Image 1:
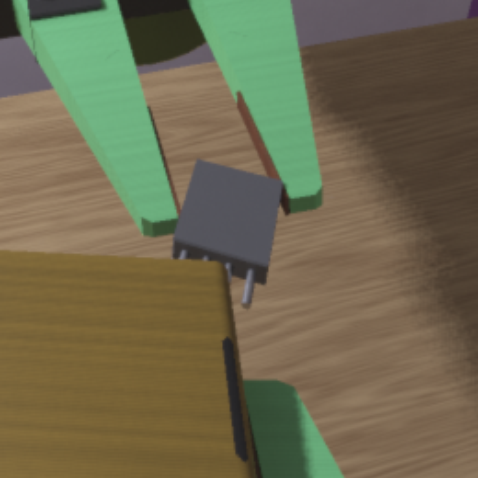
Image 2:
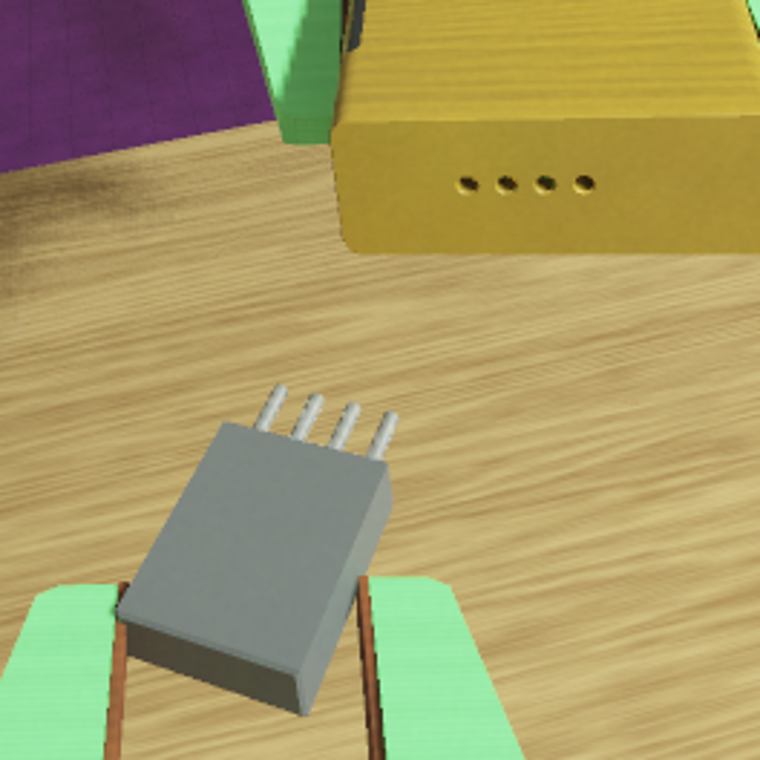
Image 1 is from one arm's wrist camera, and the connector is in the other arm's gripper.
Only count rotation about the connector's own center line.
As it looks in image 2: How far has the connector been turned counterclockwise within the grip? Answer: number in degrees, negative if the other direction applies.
+8.3

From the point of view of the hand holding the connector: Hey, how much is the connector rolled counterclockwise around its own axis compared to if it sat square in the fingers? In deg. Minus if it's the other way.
+8.3

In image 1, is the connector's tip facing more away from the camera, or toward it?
Toward

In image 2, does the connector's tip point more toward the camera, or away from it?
Away
